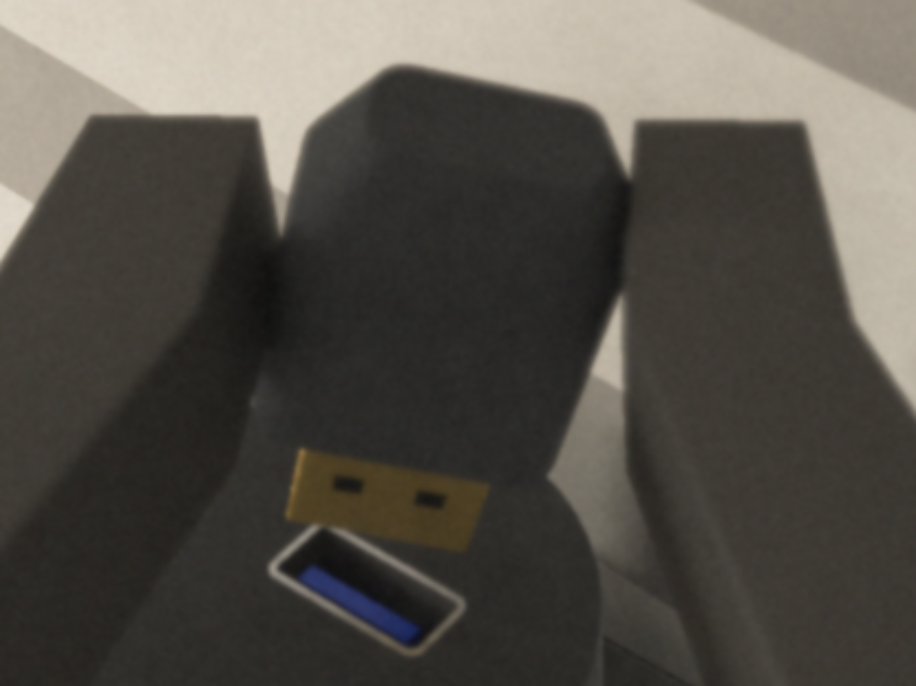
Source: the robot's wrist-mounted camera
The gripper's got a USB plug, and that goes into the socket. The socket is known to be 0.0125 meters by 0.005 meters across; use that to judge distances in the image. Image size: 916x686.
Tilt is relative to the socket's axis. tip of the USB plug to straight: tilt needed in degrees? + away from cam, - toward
-13°
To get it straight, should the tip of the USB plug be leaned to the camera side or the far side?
Lean it 13° to the camera side.
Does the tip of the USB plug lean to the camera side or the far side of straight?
It leans to the far side, by 13°.
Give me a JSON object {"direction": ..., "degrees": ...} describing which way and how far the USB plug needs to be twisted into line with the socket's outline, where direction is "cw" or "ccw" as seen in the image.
{"direction": "cw", "degrees": 33}
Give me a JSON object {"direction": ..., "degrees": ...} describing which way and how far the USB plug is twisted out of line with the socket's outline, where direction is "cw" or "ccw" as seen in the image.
{"direction": "ccw", "degrees": 33}
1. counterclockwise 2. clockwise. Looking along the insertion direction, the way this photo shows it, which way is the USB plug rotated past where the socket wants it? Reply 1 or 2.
1
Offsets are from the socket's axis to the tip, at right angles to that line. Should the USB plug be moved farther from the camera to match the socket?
No
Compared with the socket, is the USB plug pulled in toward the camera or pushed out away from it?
Pushed out
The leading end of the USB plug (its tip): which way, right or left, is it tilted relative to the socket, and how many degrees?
Left, 11°
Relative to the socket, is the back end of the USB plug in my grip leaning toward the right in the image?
Yes
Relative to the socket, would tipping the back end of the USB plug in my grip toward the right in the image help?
No
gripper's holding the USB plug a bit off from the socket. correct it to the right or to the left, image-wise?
to the left
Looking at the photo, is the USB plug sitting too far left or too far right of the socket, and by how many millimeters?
Too far right, 1.5 mm
